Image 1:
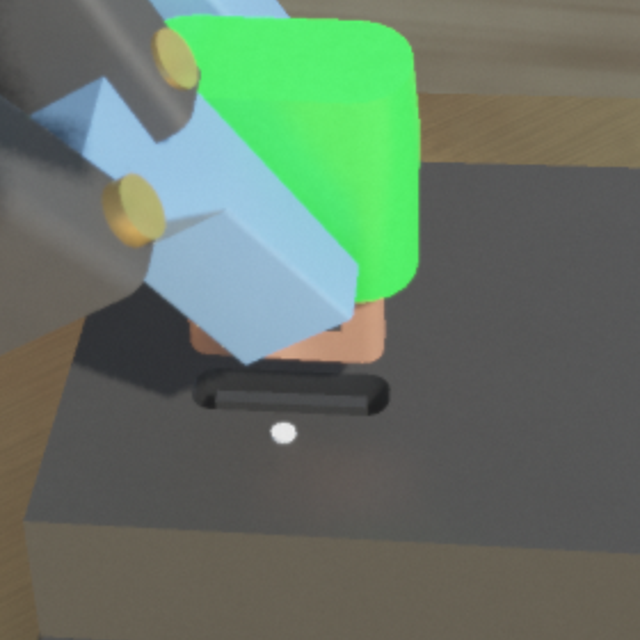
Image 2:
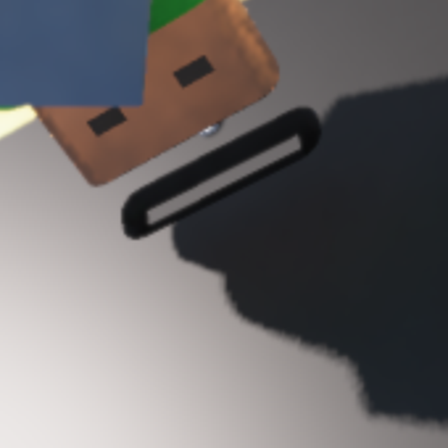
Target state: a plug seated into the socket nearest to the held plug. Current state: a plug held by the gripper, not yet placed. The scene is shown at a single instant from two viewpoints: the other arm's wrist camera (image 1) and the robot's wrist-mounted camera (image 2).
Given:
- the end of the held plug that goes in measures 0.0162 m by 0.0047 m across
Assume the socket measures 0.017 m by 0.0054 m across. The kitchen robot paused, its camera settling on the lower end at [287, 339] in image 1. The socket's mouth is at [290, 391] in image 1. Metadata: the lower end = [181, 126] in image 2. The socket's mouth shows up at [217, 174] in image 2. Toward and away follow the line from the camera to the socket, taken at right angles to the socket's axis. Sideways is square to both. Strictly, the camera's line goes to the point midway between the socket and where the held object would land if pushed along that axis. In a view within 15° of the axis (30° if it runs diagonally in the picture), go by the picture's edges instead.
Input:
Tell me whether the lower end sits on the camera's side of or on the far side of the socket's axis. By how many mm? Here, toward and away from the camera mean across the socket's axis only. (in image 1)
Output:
0.0 mm

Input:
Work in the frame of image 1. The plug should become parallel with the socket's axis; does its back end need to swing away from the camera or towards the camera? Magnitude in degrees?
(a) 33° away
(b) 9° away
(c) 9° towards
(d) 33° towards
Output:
b
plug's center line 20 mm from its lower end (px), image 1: [277, 167]
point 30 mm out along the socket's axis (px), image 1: [274, 95]
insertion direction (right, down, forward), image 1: [0.05, 0.84, 0.54]
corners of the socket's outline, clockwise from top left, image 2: [118, 198], [313, 97], [325, 147], [124, 247]
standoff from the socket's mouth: 5.7 mm
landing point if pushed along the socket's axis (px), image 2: [217, 173]
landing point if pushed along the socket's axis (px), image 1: [290, 391]
